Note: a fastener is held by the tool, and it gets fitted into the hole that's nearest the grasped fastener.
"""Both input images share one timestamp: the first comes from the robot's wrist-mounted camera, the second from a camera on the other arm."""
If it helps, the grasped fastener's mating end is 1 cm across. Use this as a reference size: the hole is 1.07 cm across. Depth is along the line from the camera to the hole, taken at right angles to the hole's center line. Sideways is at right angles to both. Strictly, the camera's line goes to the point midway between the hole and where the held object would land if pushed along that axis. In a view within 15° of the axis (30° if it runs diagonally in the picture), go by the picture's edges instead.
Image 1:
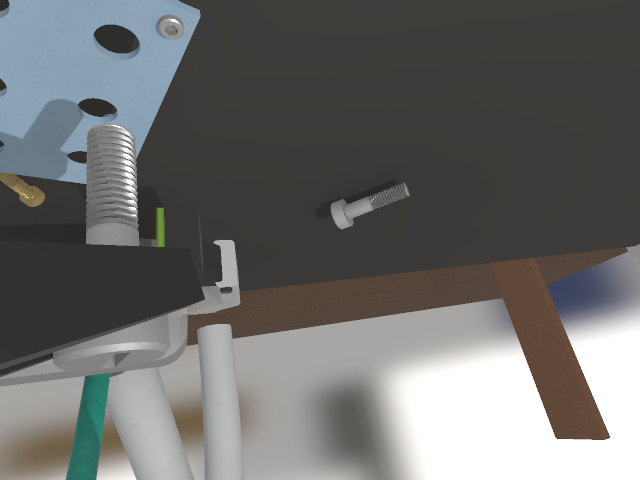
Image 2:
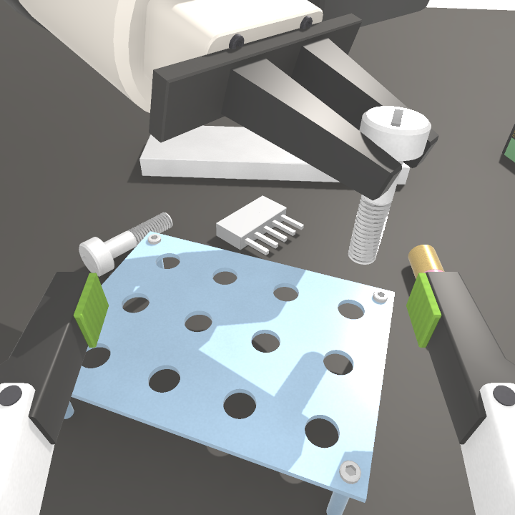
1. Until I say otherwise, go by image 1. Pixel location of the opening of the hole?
[117, 43]

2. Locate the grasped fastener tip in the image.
[111, 136]

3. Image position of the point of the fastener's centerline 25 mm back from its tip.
[113, 235]

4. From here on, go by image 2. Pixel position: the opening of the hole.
[351, 309]

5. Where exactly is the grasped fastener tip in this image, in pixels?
[361, 256]

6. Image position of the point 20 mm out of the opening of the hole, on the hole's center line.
[360, 272]

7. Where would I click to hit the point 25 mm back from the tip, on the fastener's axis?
[377, 195]

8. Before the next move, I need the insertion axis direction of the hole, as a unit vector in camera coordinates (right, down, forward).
[-0.04, 0.76, 0.65]

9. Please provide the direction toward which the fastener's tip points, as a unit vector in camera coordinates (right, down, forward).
[-0.04, 0.77, 0.64]

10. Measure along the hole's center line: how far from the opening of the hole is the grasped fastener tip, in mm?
28 mm

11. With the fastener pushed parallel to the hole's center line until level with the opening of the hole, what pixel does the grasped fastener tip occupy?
[347, 311]

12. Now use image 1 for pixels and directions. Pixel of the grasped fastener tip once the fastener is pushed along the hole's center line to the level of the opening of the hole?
[111, 45]

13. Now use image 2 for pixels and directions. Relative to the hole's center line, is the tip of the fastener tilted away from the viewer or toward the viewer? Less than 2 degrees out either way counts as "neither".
neither

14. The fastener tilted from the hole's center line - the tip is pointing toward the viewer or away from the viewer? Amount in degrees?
1 degree toward

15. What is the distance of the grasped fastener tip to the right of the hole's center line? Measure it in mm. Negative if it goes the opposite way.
-1

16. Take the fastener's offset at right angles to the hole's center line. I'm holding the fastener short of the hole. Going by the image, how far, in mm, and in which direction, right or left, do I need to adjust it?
1 mm, right

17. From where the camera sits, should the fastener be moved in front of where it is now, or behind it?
behind
